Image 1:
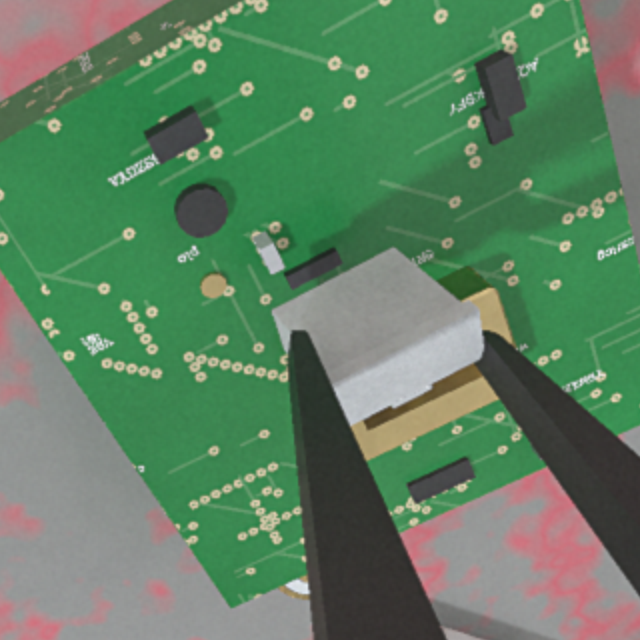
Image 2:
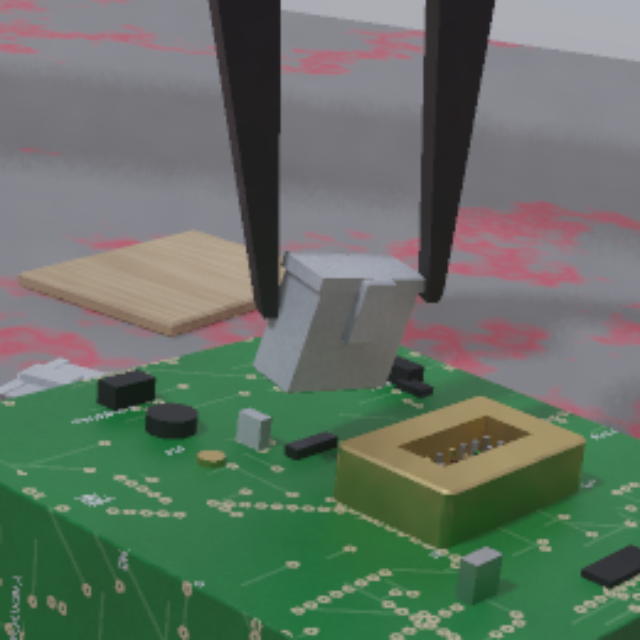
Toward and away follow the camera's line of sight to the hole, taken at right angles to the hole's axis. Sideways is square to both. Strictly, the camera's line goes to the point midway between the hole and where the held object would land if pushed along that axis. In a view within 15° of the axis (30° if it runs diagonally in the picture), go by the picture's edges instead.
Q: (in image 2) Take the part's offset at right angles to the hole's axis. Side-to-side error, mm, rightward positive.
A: -20 mm
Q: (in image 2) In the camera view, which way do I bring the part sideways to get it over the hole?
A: To the right
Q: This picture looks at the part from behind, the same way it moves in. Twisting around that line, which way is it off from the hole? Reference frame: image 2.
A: Clockwise.
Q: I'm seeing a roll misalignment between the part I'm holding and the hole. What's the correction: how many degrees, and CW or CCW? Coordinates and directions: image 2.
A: 5° CCW
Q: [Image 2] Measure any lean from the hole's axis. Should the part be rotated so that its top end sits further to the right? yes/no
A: no
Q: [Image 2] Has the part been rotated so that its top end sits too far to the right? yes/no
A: yes
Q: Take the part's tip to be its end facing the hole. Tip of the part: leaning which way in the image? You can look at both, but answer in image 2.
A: Left
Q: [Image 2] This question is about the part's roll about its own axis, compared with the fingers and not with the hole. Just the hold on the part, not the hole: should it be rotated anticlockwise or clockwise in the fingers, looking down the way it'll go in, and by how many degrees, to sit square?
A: Clockwise, 22°
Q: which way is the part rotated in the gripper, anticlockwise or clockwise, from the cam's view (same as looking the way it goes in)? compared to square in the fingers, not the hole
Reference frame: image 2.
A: anticlockwise
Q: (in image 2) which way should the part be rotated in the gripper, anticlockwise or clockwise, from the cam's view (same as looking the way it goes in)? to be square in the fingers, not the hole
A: clockwise
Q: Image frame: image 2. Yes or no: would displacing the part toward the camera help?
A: Yes
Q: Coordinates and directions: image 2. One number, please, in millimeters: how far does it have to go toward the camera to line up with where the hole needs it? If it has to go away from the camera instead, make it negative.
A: +9 mm
